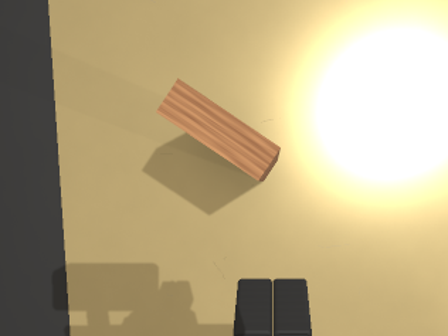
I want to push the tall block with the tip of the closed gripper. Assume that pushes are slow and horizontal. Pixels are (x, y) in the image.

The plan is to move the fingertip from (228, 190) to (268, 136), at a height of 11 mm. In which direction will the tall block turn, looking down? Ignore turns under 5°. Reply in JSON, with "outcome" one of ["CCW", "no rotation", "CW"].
{"outcome": "CCW"}
